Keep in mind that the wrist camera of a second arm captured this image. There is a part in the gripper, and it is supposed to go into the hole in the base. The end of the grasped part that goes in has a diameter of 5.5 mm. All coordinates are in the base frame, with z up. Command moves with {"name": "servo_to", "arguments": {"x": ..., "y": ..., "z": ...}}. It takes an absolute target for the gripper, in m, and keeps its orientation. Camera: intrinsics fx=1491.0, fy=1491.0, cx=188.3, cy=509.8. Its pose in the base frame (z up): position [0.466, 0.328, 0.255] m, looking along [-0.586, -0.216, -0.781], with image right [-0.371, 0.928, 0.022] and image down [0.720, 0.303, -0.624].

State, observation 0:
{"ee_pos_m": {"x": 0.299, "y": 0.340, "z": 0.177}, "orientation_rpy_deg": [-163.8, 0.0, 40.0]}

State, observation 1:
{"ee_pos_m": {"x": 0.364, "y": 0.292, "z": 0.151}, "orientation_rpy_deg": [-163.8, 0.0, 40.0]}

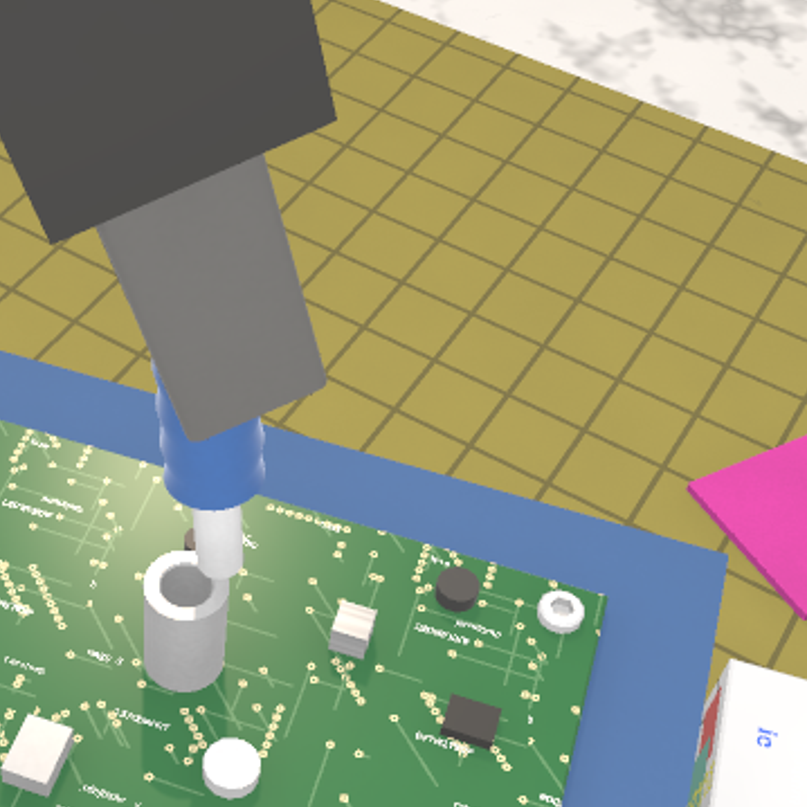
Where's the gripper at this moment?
{"x": 0.364, "y": 0.292, "z": 0.151}

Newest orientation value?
[-163.8, 0.0, 40.0]

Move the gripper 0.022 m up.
{"name": "servo_to", "arguments": {"x": 0.364, "y": 0.292, "z": 0.173}}
